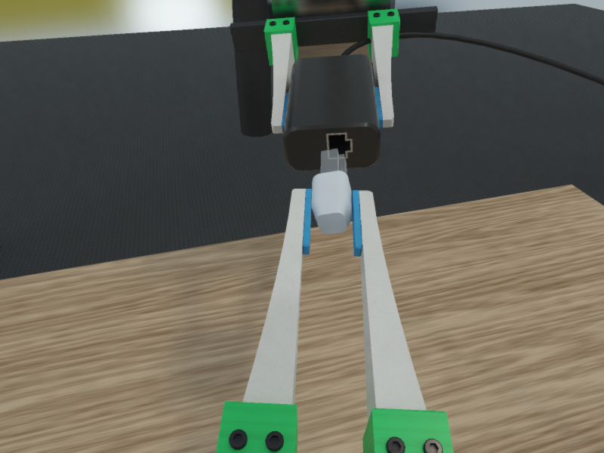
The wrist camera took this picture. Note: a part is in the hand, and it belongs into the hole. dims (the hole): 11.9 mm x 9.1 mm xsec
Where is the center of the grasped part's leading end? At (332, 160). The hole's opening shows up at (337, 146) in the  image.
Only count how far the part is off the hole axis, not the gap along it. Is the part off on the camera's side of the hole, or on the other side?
the camera's side
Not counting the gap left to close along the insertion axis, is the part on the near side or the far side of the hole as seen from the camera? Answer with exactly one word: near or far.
near
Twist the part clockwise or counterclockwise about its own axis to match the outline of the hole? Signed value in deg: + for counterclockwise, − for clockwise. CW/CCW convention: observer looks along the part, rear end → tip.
-9.0
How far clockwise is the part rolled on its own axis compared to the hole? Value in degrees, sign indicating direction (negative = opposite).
-9.0
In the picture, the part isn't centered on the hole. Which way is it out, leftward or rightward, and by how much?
Leftward, 2.1 mm
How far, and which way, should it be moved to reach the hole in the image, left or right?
2.1 mm right
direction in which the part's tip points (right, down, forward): [0.05, -0.74, 0.67]
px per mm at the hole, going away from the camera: 1.9
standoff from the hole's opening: 1.12 cm
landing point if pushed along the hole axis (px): (332, 143)
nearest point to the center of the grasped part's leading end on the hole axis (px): (337, 163)
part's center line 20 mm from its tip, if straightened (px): (332, 194)
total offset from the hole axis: 0.25 cm
